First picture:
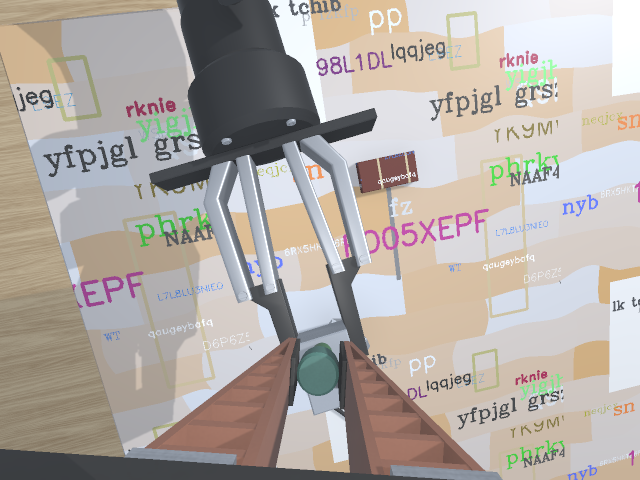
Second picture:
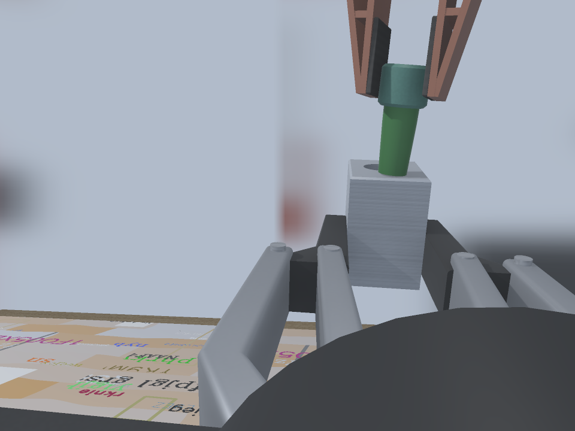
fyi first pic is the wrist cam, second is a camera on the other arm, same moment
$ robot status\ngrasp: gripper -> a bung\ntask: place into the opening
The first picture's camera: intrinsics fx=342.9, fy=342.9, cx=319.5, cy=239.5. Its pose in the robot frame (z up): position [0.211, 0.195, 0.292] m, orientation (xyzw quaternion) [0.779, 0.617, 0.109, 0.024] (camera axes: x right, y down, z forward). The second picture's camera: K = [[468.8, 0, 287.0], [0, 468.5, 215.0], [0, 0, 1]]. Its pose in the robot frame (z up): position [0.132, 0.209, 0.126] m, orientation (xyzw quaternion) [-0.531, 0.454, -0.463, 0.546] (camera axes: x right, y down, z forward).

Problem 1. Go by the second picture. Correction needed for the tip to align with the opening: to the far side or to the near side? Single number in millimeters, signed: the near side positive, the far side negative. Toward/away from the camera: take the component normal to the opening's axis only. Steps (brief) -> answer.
The second picture: tip at (392, 173), opening at (379, 167)
The first picture: tip at (322, 353), opening at (335, 375)
Let g be the gap along the axis, d the offset away from the second picture's camera, and s the offset to the right in the second picture
s ≈ 4.4 mm
In the second picture it looks -1.7 mm out along the axis: 0.98 g + 0.19 d = -1.7
In the first picture it looks -10.4 mm out along the axis: 0.25 g + 0.97 d + 0.04 s = -10.4
Solving: g = 0.4 mm, d = -11.0 mm
Answer: -11.0
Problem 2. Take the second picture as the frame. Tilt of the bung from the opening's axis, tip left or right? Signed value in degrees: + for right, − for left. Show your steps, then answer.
Tip at (392, 173)
30 mm back along its center line: (405, 81)
If it were straight, that would be at (400, 81)
The difference has a component of 4.9 px right
At about 3.2 px/mm, that's 4.9 / 3.2 = 1.5 mm
Its rear end leans asin(1.5 / 30) = 3° that way, so its tip points left
Answer: -3
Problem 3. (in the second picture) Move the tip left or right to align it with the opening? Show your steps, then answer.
Tip at (392, 173), opening at (379, 167)
Gap along the axis ≈ 0.4 mm
Pushed straight in, it lands at (392, 174)
Its miss has a component of 12.8 px right
Scale that way ≈ 2.9 px/mm
Offset = 12.8 / 2.9 = 4.4 mm
Answer: left
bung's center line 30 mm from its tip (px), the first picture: (318, 370)
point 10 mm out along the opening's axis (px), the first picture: (336, 381)
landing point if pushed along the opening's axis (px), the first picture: (322, 352)
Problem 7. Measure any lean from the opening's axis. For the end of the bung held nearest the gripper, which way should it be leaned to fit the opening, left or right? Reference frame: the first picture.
right
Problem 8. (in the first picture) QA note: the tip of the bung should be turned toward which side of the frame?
Left
